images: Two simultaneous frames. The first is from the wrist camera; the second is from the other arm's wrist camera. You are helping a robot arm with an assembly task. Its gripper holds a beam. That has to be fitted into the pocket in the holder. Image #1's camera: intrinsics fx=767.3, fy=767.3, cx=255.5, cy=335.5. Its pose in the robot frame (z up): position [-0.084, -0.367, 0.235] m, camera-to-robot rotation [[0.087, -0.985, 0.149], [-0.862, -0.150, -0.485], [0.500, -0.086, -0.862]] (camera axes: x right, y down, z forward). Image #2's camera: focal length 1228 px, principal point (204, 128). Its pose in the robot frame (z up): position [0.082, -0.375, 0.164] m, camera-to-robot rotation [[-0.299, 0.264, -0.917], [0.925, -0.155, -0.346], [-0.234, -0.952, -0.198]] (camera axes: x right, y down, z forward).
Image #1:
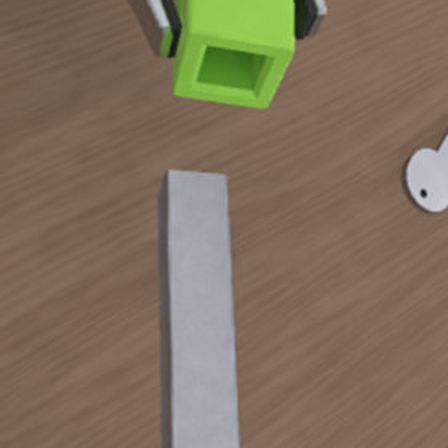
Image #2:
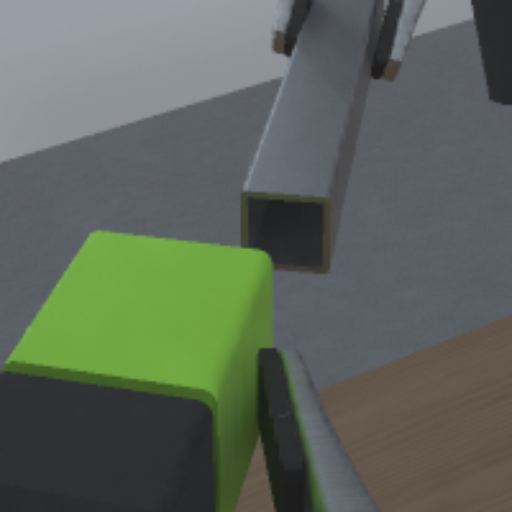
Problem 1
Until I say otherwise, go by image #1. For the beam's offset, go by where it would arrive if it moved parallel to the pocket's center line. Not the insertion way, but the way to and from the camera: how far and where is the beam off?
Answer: 1.1 mm too far from the camera
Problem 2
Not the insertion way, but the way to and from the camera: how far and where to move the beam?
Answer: 1.1 mm closer to the camera
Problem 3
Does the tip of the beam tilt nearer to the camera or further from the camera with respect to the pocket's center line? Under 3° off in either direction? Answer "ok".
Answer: ok
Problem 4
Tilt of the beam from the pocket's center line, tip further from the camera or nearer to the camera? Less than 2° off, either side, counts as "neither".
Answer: neither
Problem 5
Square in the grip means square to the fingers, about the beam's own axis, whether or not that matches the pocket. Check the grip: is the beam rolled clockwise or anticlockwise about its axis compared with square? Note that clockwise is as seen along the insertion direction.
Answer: Clockwise
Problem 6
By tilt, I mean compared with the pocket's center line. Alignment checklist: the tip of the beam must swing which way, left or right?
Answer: right
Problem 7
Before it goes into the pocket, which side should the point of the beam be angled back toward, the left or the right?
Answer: It should be angled back toward the right.
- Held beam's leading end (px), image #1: (191, 187)
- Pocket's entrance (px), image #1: (230, 73)
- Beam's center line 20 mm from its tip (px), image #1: (195, 302)
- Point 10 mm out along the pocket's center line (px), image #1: (230, 124)
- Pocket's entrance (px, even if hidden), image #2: (181, 317)
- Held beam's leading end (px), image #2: (285, 233)
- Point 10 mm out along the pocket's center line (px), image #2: (207, 262)
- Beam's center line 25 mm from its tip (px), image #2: (314, 130)
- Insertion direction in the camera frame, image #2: [-0.25, 0.43, -0.87]
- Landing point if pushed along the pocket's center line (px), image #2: (241, 345)
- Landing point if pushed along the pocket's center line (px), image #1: (194, 76)
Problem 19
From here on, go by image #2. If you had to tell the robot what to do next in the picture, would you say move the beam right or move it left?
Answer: I'd say move it left.
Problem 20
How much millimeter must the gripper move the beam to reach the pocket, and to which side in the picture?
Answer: 6.3 mm to the left
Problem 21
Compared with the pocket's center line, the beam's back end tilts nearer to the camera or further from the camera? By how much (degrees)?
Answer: 0°
